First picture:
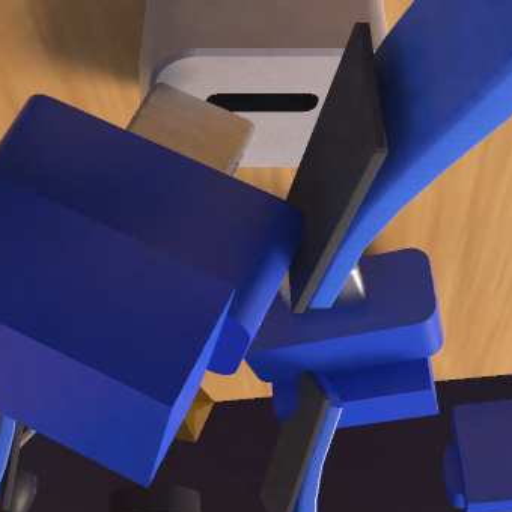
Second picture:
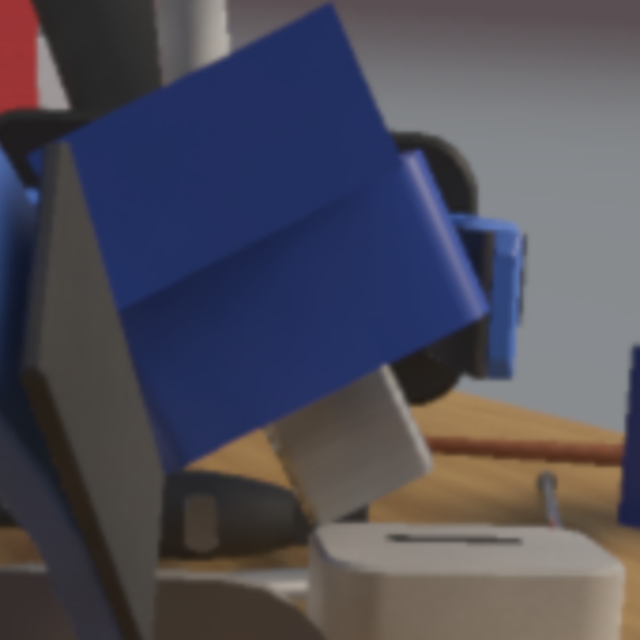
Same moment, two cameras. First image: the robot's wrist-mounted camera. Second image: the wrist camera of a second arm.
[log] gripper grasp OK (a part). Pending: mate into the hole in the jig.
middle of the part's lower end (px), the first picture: [203, 109]
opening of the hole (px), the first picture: [261, 102]
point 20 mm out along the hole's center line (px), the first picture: [271, 210]
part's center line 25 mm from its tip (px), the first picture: [131, 234]
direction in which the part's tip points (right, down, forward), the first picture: [0.47, -0.83, 0.31]
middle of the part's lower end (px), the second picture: [373, 497]
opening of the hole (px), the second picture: [454, 539]
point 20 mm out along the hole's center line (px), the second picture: [462, 379]
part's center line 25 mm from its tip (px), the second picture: [285, 314]
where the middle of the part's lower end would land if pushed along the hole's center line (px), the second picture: [372, 532]
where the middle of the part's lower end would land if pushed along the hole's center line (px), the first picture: [202, 85]

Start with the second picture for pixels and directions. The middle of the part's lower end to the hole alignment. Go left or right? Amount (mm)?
11 mm right

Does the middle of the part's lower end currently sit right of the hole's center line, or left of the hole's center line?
left

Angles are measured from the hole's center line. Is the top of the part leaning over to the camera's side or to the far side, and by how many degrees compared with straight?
To the camera's side, 5 degrees.

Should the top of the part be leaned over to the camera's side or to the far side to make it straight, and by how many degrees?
To the far side, 5 degrees.

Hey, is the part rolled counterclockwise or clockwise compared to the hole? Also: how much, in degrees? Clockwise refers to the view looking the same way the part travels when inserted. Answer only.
0 degrees

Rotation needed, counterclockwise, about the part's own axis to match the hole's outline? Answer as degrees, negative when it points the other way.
0

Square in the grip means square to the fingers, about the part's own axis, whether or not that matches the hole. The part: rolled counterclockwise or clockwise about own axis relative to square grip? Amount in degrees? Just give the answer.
0 degrees

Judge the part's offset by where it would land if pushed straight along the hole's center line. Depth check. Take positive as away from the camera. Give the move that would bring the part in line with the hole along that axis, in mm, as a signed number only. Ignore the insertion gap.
-2

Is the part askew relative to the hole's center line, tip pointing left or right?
right

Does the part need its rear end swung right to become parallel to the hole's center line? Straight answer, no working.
yes

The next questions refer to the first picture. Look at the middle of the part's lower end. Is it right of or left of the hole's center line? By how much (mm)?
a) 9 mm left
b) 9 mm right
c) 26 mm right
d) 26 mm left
a

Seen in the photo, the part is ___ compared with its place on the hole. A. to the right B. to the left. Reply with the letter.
B

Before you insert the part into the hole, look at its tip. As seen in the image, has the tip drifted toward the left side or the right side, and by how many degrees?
The right side, 28 degrees

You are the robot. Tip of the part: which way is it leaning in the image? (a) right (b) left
a
